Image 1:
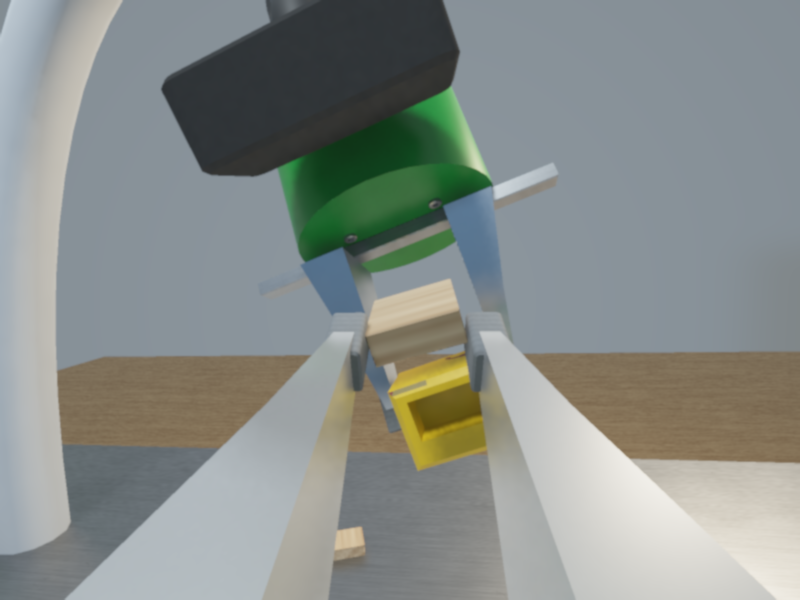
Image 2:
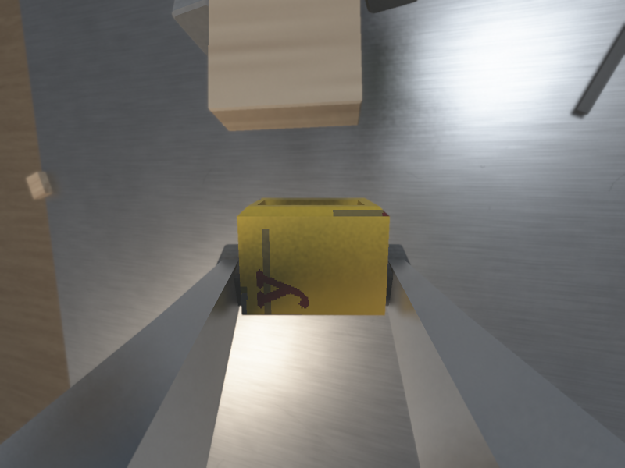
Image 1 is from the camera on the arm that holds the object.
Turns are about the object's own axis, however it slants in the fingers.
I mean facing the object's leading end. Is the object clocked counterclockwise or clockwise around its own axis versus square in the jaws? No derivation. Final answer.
Clockwise

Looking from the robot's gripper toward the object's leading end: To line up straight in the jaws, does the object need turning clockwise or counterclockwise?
Clockwise

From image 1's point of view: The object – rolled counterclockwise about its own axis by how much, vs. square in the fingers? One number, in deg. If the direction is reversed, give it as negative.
17

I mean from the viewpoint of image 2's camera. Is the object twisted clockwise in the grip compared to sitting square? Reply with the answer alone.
Yes
